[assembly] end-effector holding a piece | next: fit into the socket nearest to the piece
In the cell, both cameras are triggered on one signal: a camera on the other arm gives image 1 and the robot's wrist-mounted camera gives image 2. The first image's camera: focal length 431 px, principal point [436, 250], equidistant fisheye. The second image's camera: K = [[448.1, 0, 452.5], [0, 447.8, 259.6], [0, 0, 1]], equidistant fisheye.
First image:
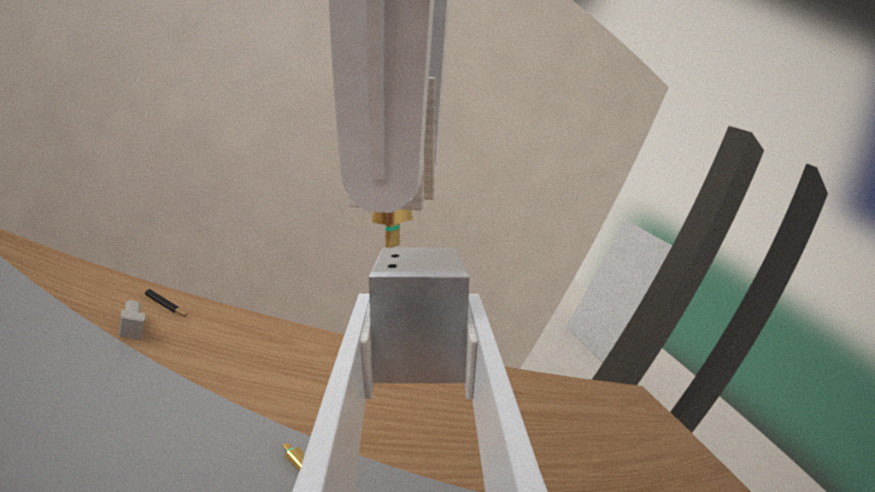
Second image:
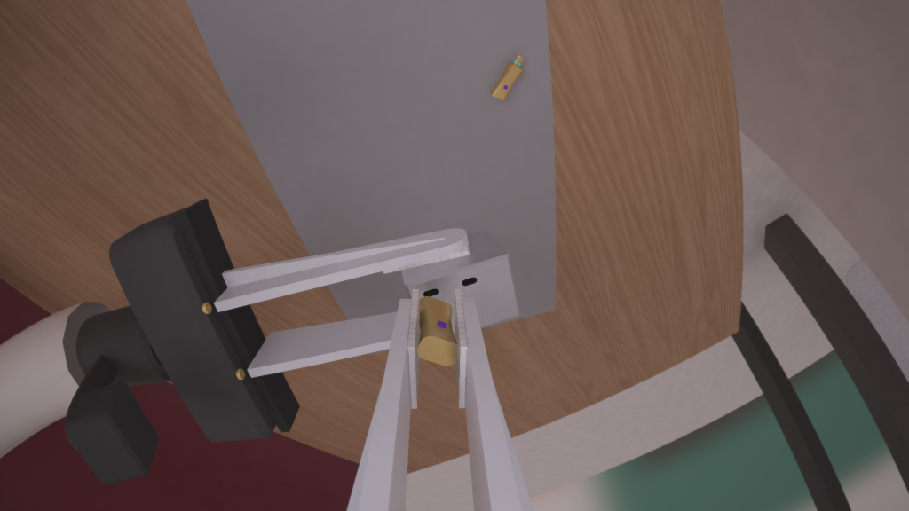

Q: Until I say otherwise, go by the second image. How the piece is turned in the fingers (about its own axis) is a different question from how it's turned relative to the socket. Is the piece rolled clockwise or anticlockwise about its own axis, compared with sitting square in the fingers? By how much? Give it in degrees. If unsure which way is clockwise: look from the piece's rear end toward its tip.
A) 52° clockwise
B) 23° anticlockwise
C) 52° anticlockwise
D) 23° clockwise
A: D
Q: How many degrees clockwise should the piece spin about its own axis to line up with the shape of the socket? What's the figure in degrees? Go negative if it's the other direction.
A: -37
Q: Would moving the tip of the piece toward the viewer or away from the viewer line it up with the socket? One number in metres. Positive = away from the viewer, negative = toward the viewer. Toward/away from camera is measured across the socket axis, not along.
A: 0.000
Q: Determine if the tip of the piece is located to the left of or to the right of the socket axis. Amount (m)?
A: 0.000 m
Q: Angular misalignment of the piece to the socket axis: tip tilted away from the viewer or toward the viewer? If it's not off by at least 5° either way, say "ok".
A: ok
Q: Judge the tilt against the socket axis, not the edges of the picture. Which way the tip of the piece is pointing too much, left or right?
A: It points too much to the right.
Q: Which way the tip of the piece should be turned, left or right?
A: It should be turned to the left.
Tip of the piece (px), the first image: [392, 246]
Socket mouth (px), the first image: [392, 266]
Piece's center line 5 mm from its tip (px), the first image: [392, 227]
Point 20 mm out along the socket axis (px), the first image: [392, 191]
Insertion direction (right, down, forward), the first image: [-0.01, 0.98, 0.18]
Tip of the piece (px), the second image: [432, 300]
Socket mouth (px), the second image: [430, 293]
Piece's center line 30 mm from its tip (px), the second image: [438, 349]
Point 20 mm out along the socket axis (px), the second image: [439, 319]
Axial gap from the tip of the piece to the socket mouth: 0.005 m
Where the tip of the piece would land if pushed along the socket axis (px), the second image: [430, 293]
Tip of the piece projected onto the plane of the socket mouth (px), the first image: [392, 266]
